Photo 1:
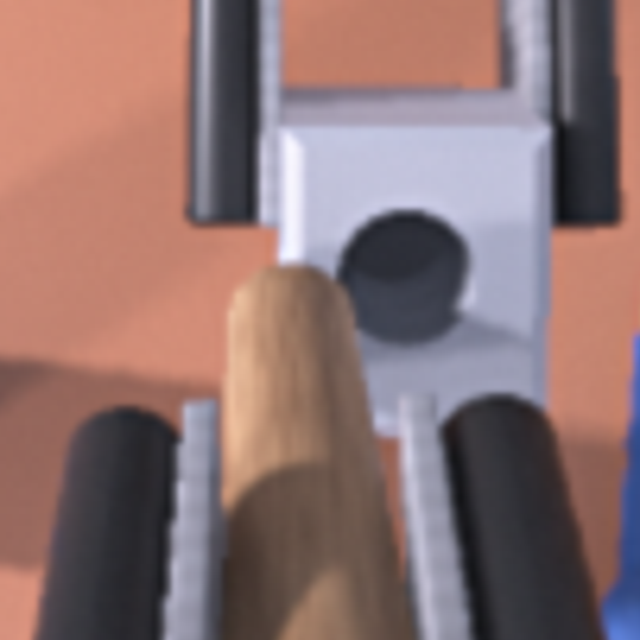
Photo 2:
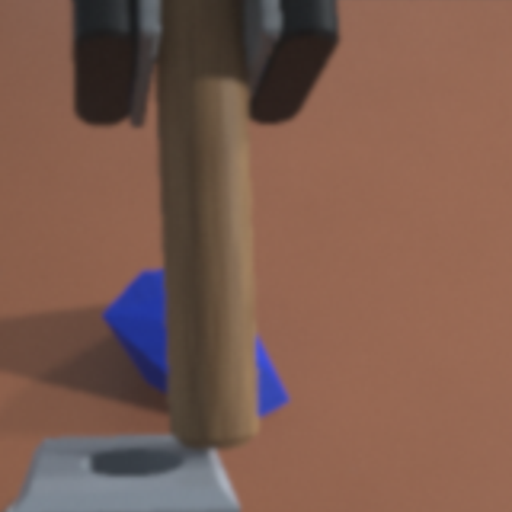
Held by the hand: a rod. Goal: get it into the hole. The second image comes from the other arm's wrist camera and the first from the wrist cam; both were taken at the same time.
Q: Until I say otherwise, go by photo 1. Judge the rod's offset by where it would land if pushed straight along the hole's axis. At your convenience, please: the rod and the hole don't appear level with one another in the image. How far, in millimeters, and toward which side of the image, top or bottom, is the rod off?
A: Toward the bottom, 2.9 mm

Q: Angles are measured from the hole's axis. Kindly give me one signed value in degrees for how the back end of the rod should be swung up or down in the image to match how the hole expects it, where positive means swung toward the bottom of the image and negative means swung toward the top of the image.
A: -4°

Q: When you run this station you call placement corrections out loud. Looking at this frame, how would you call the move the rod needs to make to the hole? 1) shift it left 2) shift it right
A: 2

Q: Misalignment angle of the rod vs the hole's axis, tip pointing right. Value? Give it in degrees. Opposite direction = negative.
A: -1

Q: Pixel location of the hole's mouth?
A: (406, 277)

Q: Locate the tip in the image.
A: (290, 316)

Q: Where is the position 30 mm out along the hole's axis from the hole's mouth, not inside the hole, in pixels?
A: (442, 391)

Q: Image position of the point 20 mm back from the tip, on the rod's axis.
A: (298, 412)

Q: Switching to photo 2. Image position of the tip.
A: (214, 443)

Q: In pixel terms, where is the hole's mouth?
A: (132, 462)

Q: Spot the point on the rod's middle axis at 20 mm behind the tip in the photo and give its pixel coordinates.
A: (207, 268)

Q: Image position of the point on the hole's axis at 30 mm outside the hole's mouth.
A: (125, 187)

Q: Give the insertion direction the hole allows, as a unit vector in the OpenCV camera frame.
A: [0.03, 0.99, 0.15]

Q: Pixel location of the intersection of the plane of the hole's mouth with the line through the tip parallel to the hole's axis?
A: (214, 452)

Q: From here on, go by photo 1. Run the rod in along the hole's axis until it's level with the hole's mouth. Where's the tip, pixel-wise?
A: (290, 313)

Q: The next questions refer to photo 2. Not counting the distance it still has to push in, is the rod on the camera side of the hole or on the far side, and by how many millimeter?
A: On the far side, 3.5 mm.
